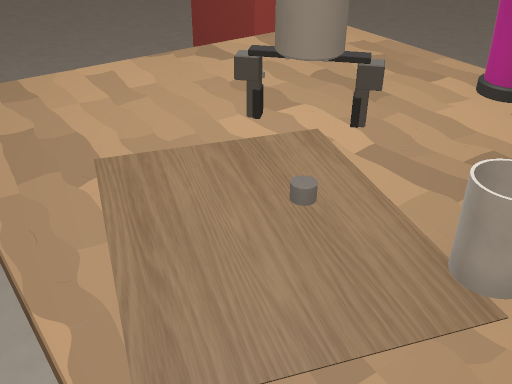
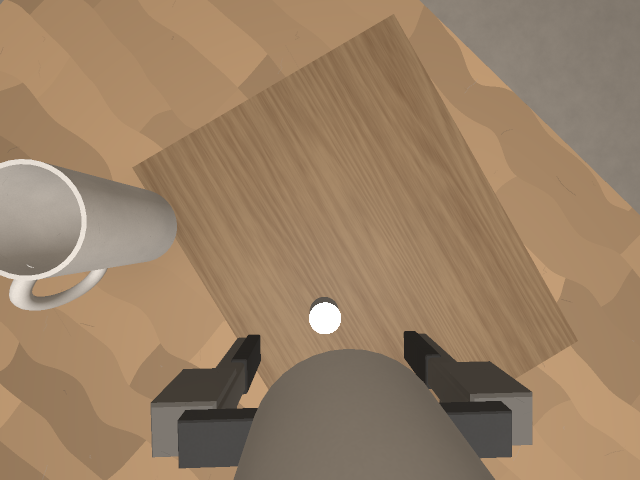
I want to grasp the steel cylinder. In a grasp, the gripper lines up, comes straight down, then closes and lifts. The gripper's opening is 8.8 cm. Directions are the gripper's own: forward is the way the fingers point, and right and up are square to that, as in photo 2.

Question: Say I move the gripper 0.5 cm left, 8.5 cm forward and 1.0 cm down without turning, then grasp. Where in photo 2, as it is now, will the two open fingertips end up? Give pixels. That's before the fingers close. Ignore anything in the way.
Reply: (275, 317) and (366, 315)

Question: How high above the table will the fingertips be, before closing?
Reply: 1.2 cm

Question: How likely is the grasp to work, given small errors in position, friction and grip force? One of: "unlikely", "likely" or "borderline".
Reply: likely

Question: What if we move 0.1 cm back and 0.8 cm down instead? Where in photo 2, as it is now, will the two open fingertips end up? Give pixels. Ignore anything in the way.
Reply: (260, 361) and (404, 357)

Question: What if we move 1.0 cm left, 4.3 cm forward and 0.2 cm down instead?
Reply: (260, 325) and (371, 323)

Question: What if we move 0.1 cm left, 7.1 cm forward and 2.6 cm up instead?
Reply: (276, 283) and (373, 281)

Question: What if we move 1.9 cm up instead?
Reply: (260, 317) and (403, 314)

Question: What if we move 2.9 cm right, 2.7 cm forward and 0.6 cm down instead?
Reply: (309, 337) and (429, 334)

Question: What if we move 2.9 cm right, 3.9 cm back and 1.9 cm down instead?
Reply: (306, 427) and (496, 421)
